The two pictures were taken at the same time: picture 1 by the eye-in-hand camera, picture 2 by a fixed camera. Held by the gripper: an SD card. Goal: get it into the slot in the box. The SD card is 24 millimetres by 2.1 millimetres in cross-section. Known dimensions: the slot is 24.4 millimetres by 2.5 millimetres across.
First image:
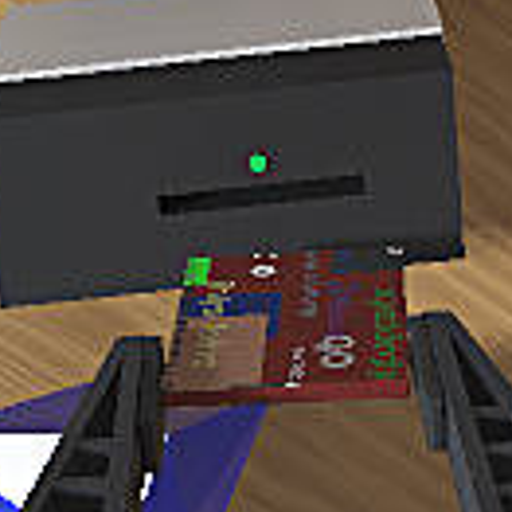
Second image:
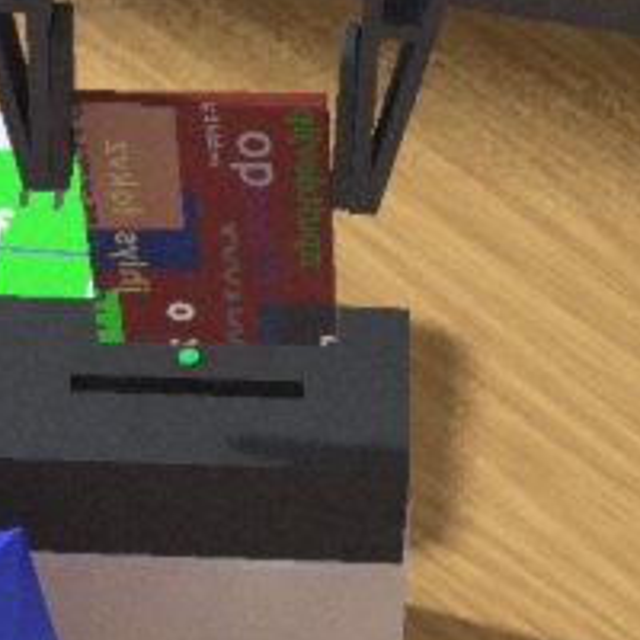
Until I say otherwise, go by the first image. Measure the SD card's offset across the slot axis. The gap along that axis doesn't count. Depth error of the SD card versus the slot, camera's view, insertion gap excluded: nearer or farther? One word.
farther

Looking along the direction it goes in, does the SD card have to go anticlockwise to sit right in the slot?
Yes
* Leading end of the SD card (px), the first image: [296, 260]
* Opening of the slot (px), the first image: [261, 195]
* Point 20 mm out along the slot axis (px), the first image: [262, 263]
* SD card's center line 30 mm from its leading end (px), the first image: [285, 385]
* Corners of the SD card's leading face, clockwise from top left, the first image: [189, 257], [403, 246], [403, 263], [191, 274]
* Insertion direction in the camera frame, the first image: [-0.02, -0.47, 0.88]
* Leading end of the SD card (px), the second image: [218, 338]
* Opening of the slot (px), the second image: [187, 386]
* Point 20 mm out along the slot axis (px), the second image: [186, 248]
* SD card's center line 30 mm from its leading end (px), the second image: [200, 113]
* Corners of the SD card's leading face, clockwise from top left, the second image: [101, 328], [338, 332], [336, 347], [99, 343]
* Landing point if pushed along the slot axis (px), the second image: [218, 414]
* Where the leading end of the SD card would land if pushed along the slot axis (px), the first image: [294, 222]
